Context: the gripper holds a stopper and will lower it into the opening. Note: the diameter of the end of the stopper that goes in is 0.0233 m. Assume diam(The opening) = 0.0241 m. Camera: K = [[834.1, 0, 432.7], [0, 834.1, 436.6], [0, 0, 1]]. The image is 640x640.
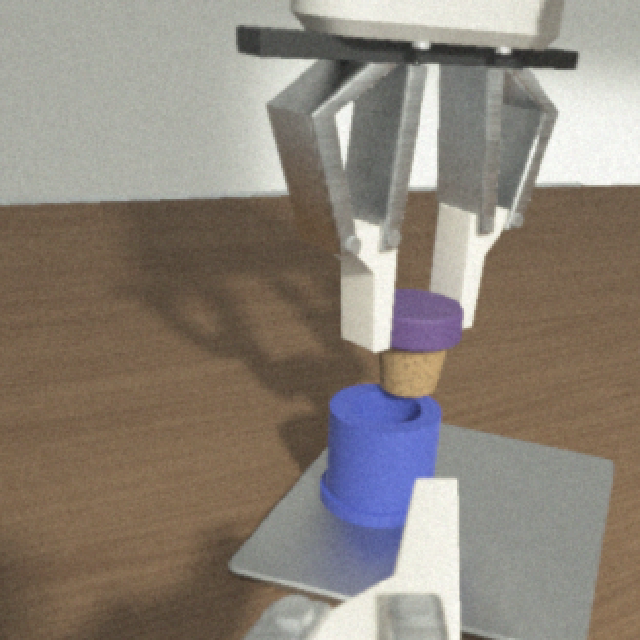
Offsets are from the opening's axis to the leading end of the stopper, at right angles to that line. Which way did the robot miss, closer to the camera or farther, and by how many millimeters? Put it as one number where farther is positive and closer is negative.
+14.7 mm

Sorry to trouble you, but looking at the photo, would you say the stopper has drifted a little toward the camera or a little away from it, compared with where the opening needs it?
away

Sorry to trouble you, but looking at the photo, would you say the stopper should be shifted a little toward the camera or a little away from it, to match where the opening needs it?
toward

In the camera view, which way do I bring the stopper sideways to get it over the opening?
To the left
